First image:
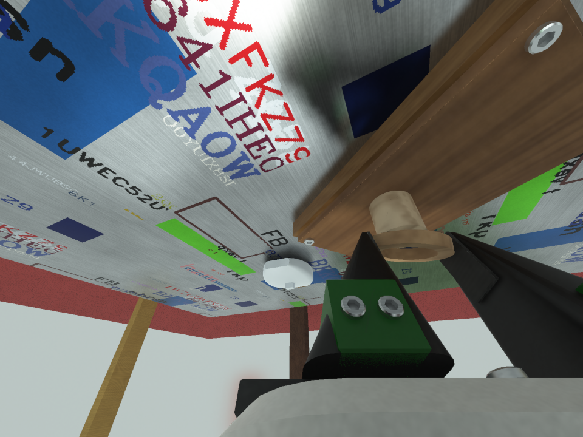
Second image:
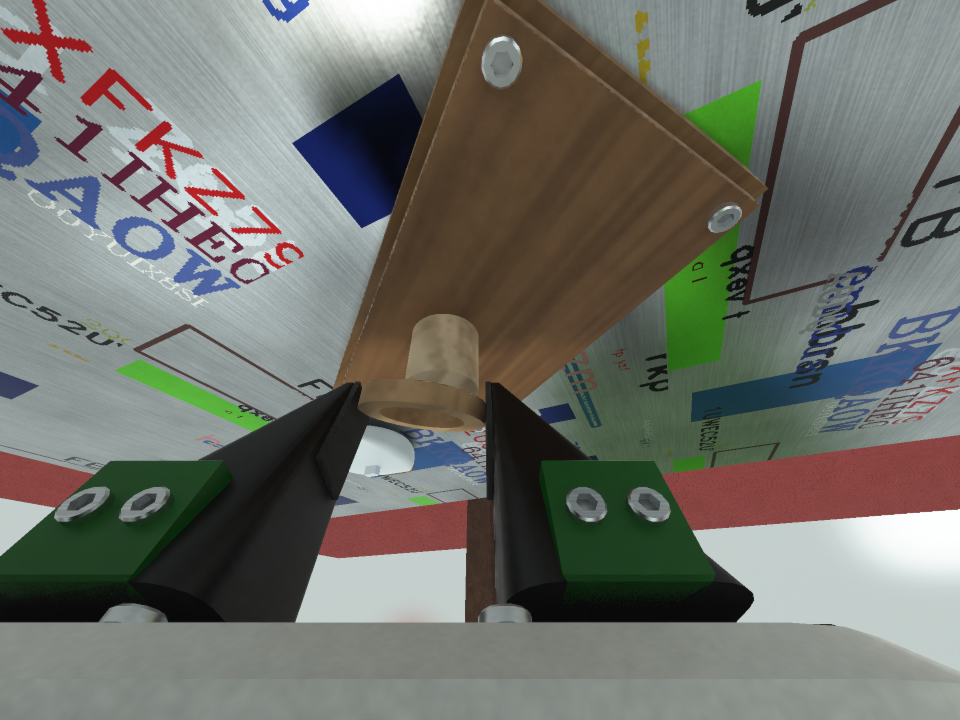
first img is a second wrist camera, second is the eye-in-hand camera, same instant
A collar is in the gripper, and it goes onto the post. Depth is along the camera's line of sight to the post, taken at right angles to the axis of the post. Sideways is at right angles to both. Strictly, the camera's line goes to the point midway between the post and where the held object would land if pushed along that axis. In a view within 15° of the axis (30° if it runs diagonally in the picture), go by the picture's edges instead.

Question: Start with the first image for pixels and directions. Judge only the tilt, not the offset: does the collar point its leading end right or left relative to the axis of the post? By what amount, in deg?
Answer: 13° right
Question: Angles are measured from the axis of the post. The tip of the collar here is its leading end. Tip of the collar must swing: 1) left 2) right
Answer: 1
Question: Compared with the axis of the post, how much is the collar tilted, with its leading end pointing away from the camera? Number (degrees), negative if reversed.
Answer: -10
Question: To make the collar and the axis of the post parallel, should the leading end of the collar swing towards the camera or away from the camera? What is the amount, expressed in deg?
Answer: 10° away
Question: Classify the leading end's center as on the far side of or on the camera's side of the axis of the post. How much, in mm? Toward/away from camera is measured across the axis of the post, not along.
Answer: 6.9 mm to the camera's side
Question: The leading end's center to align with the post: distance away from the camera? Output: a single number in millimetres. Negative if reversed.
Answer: +6.9
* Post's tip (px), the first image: (402,237)
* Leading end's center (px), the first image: (405,242)
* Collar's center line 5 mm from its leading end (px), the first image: (406,253)
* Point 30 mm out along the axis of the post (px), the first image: (427,303)
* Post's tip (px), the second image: (441,391)
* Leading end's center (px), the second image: (425,398)
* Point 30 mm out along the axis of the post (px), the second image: (432,499)
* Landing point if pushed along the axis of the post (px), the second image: (427,379)
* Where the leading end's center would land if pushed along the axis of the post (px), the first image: (401,230)
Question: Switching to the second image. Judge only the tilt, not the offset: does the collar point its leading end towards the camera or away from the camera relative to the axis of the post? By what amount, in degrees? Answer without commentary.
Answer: 16° towards
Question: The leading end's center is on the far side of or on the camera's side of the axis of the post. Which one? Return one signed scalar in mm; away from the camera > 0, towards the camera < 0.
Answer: -5.5
